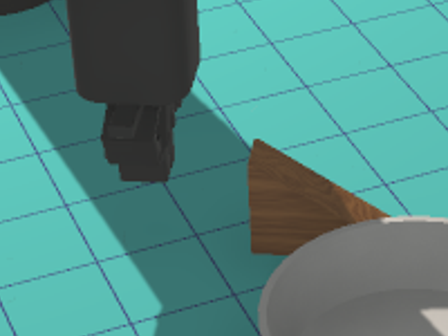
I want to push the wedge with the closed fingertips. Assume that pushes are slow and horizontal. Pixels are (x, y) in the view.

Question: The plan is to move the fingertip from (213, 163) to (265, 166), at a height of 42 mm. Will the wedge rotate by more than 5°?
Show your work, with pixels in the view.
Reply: In the view, it goes mostly right.
The center of mass is at (308, 212). Projected to the push's height, it's at (307, 168).
The push's line passes through the center of mass.
Pushing right, through the center of mass, slides it with almost no turn.
Answer: No.
